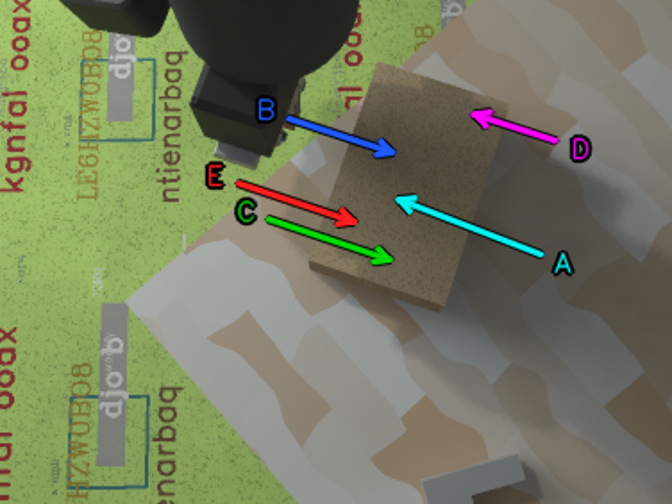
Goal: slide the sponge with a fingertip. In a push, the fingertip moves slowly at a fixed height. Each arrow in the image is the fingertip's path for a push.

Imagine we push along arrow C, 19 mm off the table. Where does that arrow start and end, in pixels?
From [268, 219] to [389, 259]

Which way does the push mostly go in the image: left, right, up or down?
right

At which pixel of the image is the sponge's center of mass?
[408, 188]

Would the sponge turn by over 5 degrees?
Yes.
